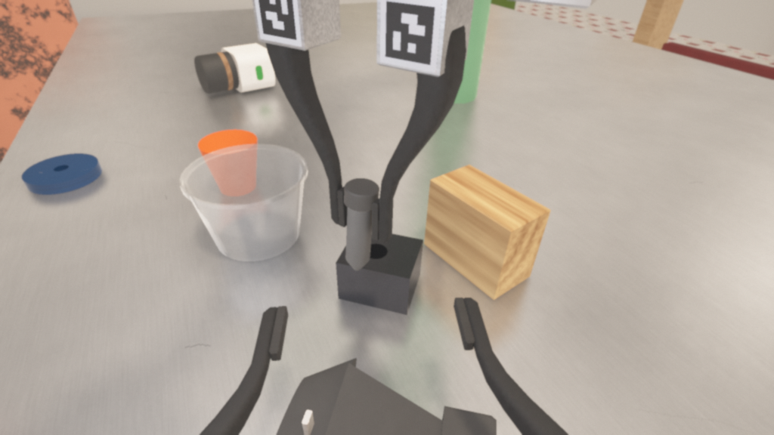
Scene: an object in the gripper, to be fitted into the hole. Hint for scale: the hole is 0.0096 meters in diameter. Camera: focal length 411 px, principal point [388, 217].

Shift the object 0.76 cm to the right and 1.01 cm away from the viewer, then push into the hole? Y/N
No. Swing the object's upper end 4° to the left, pivoting on its lower end. Then make that move, and slide it straight in.

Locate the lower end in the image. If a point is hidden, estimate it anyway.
[356, 268]

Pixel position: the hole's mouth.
[375, 251]

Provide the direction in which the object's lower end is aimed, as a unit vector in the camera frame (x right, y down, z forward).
[-0.09, 0.80, 0.59]

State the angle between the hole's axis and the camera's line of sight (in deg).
49°

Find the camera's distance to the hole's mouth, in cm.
17.0 cm

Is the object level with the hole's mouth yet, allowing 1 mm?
Yes

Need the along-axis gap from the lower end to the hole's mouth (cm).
0.02 cm

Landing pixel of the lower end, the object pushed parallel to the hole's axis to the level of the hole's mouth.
[357, 268]
